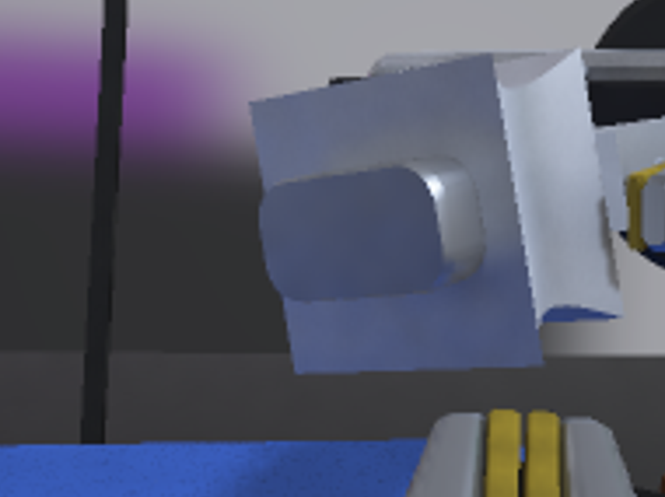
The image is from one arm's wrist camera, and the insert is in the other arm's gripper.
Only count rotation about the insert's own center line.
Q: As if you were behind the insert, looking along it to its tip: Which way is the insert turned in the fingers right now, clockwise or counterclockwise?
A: Clockwise
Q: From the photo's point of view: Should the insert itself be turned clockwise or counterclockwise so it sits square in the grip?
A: Clockwise
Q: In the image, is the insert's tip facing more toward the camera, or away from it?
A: Toward
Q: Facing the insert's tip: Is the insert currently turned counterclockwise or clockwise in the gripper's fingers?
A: Counterclockwise
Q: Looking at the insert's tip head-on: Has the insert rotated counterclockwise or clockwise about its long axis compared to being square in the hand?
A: Counterclockwise
